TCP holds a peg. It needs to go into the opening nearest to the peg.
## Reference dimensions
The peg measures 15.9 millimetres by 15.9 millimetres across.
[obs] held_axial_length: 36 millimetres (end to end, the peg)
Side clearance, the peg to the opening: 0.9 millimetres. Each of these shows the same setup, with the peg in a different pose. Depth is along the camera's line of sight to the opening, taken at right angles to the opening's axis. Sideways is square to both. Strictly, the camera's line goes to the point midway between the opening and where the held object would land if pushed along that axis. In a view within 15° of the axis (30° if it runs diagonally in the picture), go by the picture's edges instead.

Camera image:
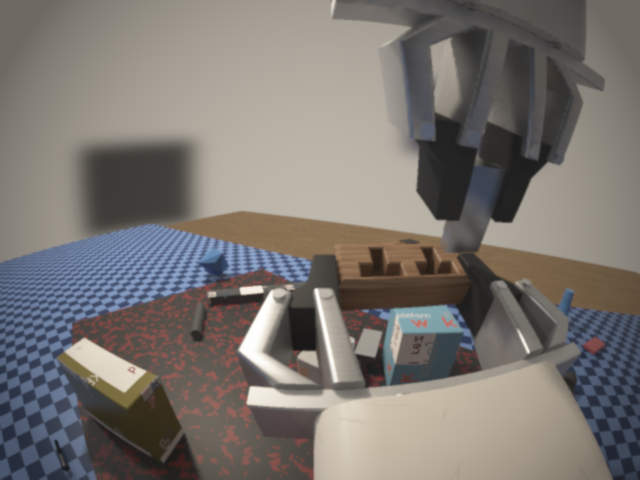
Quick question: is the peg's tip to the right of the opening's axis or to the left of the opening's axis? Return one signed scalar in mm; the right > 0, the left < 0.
6.0

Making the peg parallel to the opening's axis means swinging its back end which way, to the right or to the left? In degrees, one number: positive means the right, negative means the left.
0

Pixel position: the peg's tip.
[454, 240]

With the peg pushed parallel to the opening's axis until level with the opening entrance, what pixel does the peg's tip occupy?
[446, 261]

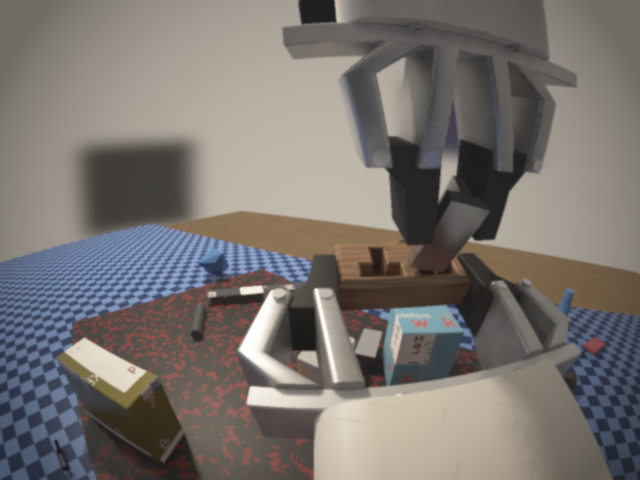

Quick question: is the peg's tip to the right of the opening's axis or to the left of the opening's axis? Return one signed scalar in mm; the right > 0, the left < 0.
-5.1

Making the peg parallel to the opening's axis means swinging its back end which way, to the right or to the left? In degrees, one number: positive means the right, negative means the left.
-14

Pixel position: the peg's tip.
[423, 254]

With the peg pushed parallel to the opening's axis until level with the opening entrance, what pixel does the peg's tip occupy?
[421, 260]

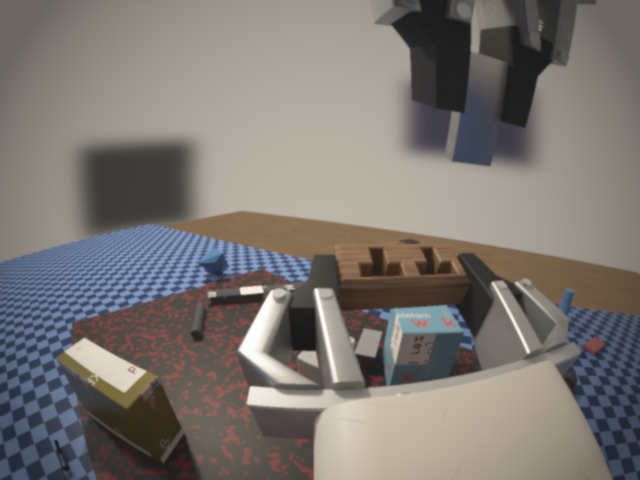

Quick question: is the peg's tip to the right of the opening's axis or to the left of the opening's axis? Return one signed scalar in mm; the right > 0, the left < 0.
0.0

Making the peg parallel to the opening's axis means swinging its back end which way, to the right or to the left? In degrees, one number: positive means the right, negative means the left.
0

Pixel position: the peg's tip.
[461, 156]

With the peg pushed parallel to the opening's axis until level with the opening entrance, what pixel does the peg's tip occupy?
[433, 259]
